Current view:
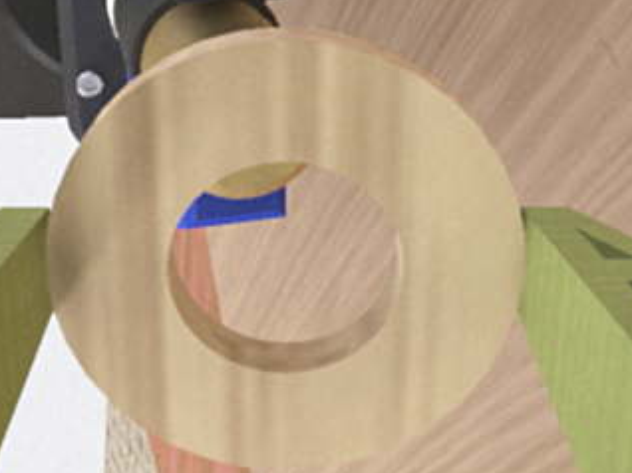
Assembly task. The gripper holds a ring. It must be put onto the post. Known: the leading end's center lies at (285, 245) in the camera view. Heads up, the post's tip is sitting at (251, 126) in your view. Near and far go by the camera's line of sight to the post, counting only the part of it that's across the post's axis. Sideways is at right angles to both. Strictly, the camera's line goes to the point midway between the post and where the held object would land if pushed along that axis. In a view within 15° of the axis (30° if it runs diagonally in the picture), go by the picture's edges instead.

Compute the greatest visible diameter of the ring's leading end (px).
451 px
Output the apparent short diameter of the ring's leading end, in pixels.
405 px
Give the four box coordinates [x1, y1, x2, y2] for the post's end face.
[184, 61, 316, 189]
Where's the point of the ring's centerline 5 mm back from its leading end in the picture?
(285, 271)
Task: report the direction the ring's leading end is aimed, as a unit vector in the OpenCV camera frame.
[0.00, -0.27, 0.96]
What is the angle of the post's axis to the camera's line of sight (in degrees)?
25 deg
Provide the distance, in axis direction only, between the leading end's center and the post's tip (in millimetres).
6 mm
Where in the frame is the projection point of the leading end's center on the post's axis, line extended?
(265, 148)
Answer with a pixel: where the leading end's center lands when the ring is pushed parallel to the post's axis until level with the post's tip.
(270, 218)
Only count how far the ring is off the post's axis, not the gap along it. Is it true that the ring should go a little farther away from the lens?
No
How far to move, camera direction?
11 mm toward the camera.
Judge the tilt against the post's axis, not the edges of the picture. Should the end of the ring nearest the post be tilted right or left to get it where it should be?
left
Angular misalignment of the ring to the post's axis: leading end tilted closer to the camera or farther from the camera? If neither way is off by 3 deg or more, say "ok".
farther
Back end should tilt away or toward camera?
away
